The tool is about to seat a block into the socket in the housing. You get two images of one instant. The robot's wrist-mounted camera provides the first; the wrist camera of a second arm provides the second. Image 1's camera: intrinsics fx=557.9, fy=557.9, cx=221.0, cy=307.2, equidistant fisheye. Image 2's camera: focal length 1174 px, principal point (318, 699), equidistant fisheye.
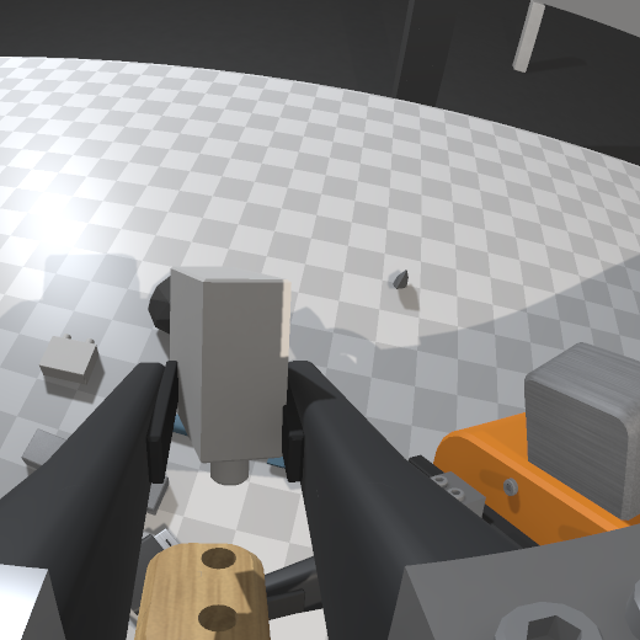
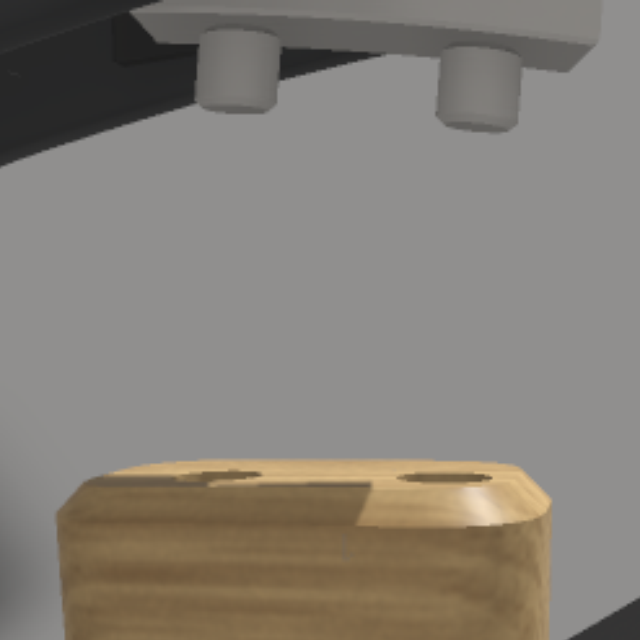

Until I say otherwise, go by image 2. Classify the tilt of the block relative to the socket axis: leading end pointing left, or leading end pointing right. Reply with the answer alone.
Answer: left

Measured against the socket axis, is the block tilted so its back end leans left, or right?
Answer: right

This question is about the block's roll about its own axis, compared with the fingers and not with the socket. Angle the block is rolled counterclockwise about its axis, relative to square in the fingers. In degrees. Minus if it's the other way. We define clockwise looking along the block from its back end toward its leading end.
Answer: 13

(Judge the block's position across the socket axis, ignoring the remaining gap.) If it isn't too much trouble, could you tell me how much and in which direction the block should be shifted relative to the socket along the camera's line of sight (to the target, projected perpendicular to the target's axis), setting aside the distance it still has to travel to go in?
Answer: 0.6 mm away from the camera

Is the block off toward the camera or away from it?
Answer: toward

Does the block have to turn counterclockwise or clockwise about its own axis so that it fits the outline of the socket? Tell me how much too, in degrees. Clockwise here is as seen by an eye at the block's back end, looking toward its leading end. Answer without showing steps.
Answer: 13 degrees clockwise

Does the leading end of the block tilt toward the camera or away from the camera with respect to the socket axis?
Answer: away

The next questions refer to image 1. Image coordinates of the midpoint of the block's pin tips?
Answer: (217, 458)

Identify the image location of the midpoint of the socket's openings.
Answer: (218, 586)

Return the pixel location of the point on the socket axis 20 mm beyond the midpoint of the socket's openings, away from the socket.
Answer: (217, 500)

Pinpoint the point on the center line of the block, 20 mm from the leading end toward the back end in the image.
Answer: (219, 343)

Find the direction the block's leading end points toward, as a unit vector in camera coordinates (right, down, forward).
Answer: [-0.02, 0.99, 0.12]

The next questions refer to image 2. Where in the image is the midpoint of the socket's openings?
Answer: (327, 476)

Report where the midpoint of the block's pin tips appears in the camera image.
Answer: (355, 116)

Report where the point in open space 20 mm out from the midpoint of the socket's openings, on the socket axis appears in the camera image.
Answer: (321, 208)

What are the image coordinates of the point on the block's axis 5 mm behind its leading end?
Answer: (360, 51)

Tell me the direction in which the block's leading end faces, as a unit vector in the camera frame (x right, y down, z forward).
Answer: [-0.07, 0.94, 0.35]

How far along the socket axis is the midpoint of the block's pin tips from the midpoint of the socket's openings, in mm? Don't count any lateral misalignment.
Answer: 26.9 mm

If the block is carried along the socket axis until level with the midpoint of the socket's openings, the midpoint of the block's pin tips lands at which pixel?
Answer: (363, 476)

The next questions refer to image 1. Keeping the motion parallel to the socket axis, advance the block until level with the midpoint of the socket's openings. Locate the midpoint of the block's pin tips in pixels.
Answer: (218, 577)
